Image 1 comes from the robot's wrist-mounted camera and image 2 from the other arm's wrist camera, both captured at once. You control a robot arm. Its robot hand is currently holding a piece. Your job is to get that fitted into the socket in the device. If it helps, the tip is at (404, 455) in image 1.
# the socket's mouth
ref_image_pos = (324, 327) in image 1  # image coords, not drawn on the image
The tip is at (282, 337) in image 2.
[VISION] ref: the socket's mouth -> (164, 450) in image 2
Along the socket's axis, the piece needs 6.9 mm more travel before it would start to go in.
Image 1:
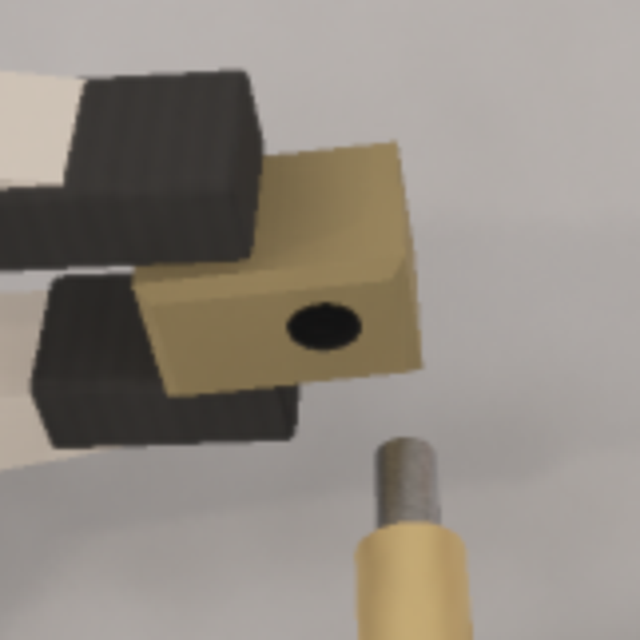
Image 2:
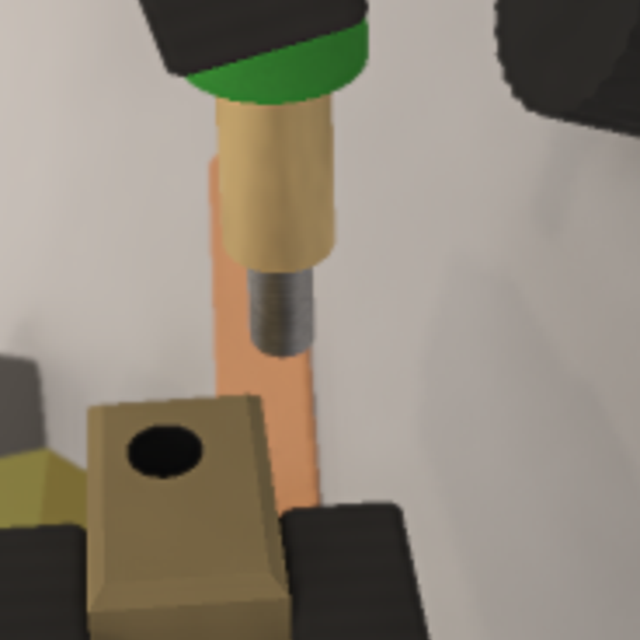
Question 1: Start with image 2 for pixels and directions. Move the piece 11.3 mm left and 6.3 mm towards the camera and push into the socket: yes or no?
Yes. It's already straight, so go ahead.
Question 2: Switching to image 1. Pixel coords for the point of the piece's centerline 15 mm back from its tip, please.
(412, 595)
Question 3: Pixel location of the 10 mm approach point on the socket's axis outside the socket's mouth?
(326, 415)
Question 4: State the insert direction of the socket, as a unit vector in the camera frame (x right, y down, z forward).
[-0.05, -0.71, 0.71]
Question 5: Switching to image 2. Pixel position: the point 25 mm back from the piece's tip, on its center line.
(273, 100)
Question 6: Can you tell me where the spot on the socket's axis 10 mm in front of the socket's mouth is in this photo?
(158, 361)
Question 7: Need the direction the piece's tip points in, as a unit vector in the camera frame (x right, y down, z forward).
[0.06, 0.91, 0.40]
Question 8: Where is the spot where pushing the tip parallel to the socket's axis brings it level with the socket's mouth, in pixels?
(284, 398)
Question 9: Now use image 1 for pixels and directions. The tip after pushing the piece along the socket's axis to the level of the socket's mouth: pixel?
(401, 395)
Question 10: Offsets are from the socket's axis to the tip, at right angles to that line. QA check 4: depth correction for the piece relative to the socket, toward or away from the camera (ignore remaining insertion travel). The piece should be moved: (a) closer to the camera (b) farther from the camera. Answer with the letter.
a
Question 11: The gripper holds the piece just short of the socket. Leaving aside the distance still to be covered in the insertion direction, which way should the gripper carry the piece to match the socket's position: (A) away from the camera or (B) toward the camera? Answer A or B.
B
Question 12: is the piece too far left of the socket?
no
